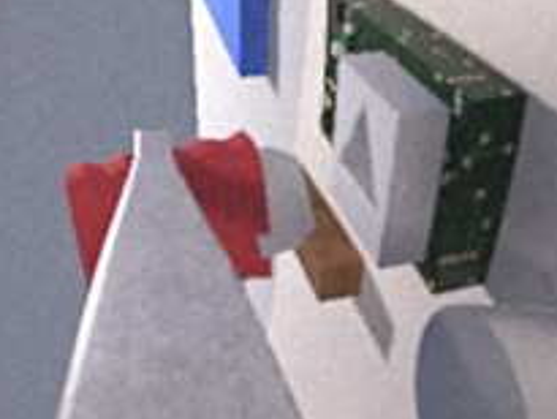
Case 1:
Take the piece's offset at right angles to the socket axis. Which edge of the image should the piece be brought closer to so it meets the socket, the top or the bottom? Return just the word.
top
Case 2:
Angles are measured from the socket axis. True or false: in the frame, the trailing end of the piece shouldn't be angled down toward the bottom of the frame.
True
